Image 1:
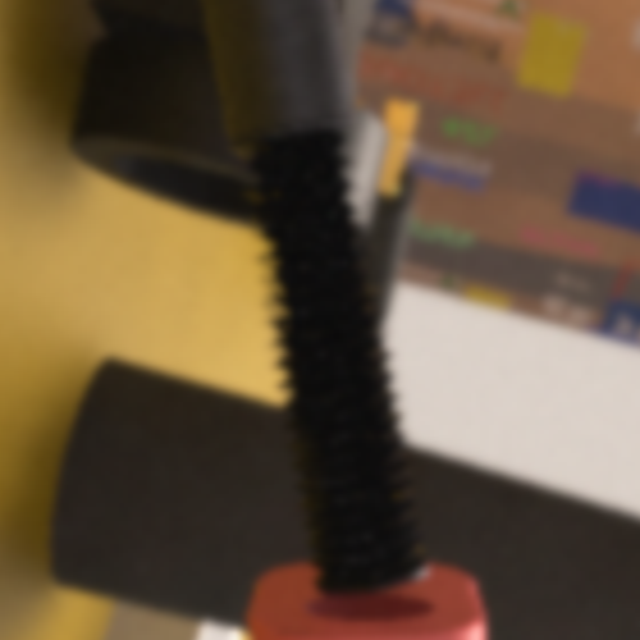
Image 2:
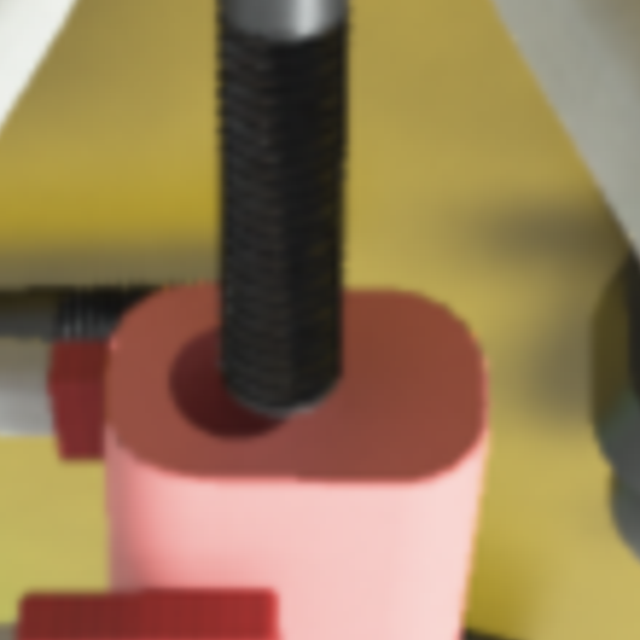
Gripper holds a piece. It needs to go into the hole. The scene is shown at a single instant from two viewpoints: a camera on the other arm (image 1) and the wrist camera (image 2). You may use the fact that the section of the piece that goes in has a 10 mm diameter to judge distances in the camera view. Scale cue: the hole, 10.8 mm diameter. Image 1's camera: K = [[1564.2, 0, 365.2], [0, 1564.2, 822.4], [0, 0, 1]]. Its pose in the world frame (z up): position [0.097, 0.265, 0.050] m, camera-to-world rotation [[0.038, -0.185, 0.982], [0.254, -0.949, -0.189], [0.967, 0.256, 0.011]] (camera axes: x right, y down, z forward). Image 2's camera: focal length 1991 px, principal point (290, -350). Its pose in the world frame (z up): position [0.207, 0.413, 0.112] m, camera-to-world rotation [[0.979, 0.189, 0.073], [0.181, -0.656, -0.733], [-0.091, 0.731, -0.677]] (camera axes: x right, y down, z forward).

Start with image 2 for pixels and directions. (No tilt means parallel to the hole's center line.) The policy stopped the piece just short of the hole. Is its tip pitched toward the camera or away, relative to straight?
Its tip is pitched toward the camera.
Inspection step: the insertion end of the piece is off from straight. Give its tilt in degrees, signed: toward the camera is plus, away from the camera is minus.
10°
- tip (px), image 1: (372, 581)
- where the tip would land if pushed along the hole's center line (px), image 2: (280, 384)
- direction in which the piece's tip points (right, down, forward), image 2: [-0.01, 0.92, 0.39]
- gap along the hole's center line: 1.4 mm
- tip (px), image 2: (281, 372)
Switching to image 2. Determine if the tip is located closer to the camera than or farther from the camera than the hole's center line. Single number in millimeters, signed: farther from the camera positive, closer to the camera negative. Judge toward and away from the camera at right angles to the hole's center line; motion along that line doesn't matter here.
-0.2
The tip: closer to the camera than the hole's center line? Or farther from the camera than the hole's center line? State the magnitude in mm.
closer, 0.2 mm
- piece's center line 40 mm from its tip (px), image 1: (279, 56)
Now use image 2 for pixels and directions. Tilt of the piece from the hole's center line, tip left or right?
right
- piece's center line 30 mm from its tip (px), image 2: (283, 55)
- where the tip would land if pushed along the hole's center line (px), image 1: (372, 598)
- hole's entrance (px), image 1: (369, 607)
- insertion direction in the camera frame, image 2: [-0.04, 0.84, 0.55]
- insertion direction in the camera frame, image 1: [0.00, 0.94, 0.34]
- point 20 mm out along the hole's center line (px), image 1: (369, 351)
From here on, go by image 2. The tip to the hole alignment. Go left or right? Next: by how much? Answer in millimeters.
left, 3.5 mm
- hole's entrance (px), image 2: (236, 380)
